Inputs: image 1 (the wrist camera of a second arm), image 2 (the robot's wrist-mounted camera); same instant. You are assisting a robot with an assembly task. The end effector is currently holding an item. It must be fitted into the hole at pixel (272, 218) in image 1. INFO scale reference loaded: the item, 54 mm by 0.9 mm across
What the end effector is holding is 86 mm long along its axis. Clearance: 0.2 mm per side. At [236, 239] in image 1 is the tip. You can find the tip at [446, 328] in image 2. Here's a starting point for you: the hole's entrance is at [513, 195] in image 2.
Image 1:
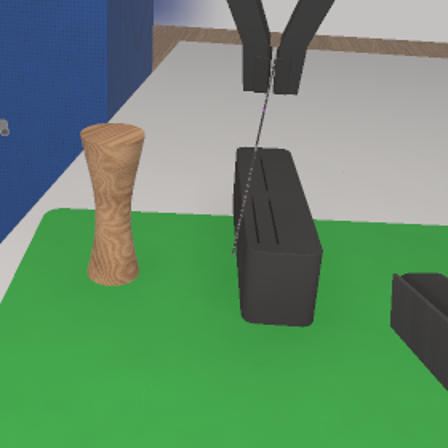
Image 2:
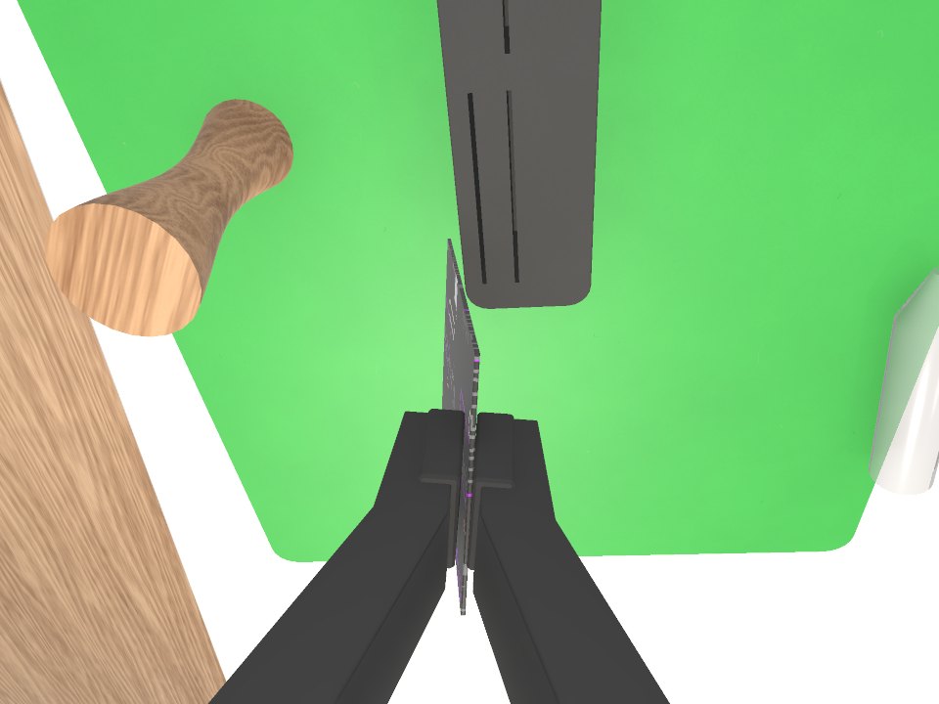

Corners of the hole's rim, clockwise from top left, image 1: [267, 197], [269, 197], [279, 243], [276, 242]
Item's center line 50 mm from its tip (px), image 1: [258, 137]
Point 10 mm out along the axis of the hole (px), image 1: [274, 201]
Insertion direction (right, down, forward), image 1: [-0.03, 0.93, 0.37]
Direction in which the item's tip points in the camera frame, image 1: [-0.19, 0.97, 0.14]
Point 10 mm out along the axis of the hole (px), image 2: [513, 211]
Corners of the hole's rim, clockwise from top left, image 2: [506, 94], [511, 94], [519, 279], [514, 279]
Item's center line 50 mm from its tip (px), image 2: [456, 403]
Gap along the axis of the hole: 7.1 mm
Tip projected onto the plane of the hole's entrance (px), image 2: [447, 315]
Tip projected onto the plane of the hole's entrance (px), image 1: [235, 252]
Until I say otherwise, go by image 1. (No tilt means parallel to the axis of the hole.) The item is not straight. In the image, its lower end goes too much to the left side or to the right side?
left
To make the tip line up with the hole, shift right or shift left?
Right
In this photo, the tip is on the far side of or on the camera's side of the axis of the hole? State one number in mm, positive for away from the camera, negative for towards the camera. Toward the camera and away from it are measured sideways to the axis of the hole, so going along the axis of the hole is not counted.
-39.8
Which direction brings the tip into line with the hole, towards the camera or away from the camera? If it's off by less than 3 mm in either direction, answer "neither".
Away
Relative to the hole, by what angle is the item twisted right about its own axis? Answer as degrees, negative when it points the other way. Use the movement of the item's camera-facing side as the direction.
-8
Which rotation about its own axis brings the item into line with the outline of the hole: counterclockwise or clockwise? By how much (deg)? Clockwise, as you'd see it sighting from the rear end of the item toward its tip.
Counterclockwise, 8°
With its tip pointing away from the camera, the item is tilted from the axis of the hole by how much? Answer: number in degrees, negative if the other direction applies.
-15
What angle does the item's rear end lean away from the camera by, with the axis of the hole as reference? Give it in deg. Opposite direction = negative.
+15
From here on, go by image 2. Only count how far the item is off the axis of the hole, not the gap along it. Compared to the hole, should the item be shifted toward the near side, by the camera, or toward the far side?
Toward the near side, 40.3 mm.
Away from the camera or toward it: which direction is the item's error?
Away from the camera.
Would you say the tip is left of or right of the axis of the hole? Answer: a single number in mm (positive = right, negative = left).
-16.0
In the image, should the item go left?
No
